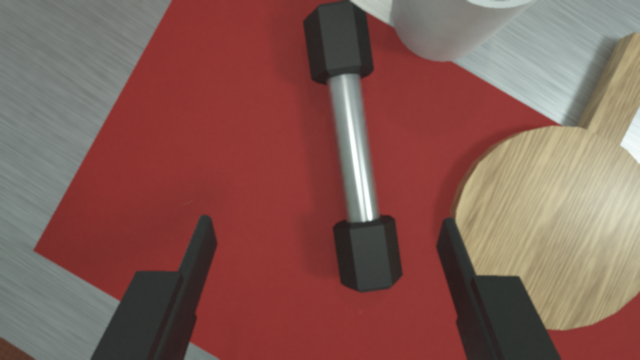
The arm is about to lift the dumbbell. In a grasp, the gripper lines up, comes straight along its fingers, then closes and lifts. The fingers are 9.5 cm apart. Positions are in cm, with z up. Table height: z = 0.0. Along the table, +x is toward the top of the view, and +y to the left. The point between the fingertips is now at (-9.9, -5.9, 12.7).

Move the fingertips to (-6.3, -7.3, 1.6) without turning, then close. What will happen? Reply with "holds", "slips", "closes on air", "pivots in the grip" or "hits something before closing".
holds
